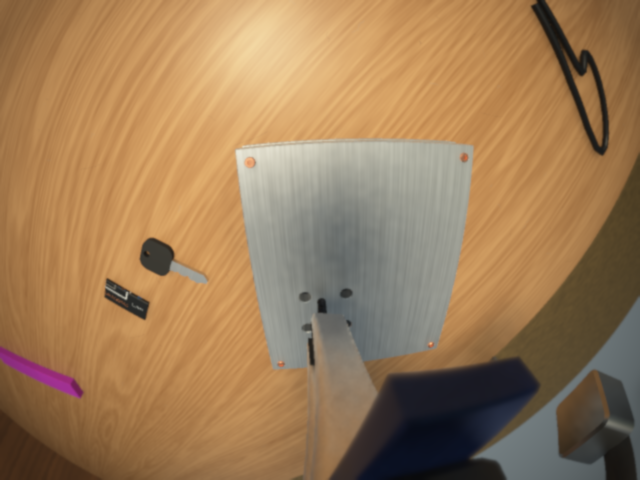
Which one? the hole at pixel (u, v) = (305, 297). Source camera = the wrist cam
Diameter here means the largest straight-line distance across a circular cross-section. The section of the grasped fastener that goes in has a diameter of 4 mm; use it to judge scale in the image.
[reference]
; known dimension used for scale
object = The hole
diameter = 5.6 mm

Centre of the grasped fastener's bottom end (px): [321, 301]
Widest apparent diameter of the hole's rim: 12 px
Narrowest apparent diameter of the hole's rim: 10 px
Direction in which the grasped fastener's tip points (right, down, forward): [-0.04, -0.42, 0.91]
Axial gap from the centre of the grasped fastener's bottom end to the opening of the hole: 3.1 mm
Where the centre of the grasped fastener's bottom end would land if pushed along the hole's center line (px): [320, 297]
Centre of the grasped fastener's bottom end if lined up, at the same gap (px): [305, 301]
